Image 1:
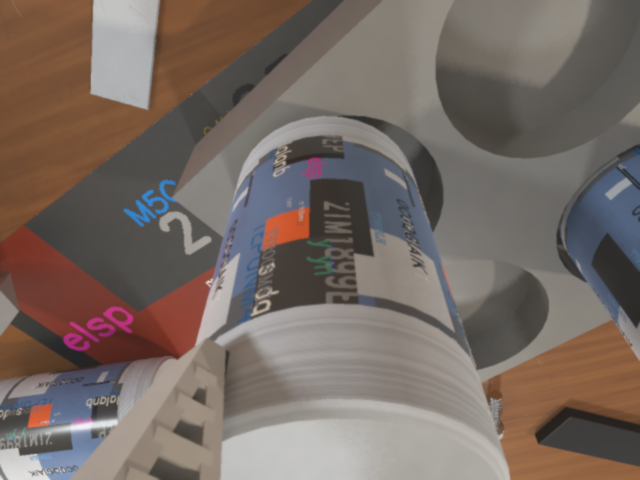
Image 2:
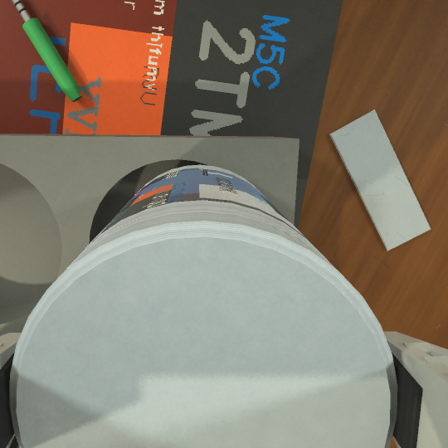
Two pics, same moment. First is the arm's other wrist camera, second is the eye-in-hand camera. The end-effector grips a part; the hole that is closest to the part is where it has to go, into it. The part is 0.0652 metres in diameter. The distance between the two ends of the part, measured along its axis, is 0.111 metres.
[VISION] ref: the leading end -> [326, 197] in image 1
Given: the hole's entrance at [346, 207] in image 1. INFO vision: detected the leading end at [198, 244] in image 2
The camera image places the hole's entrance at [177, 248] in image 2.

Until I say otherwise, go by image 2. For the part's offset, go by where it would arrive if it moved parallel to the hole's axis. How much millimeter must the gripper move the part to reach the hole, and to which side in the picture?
8.7 mm to the left
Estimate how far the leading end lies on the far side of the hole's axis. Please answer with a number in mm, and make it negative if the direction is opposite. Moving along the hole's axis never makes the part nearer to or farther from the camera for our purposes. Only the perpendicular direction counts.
-2.8
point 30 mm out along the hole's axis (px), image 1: [350, 257]
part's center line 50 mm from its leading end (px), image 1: [328, 289]
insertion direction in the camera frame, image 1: [-0.01, -0.60, 0.80]
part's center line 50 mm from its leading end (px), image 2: [199, 287]
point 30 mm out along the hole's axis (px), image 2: [173, 271]
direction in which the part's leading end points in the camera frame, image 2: [0.03, -0.21, 0.98]
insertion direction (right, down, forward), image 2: [0.03, -0.21, 0.98]
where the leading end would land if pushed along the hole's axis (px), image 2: [198, 243]
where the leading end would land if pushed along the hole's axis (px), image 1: [326, 196]
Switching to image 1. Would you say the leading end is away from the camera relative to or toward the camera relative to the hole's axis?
toward
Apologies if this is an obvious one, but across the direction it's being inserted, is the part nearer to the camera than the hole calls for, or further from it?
nearer
